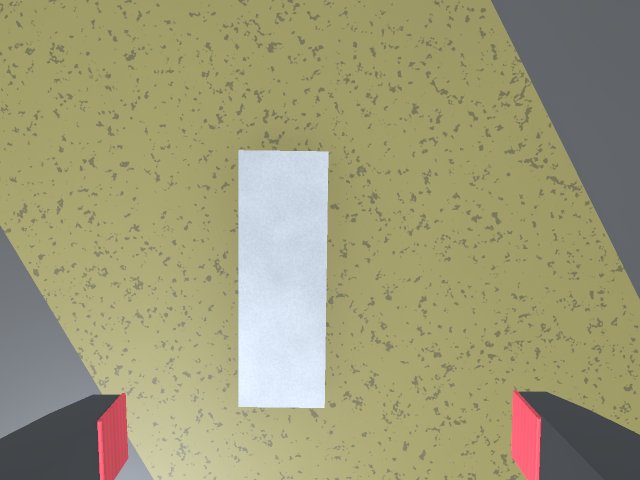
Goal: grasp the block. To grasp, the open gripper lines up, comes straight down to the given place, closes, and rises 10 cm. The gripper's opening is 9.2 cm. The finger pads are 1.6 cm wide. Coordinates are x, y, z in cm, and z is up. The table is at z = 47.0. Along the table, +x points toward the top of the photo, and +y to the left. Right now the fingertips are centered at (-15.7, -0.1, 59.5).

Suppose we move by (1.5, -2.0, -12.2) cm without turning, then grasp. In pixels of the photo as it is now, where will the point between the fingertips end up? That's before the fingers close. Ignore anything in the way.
(366, 276)

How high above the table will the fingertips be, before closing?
0.2 cm

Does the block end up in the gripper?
No.
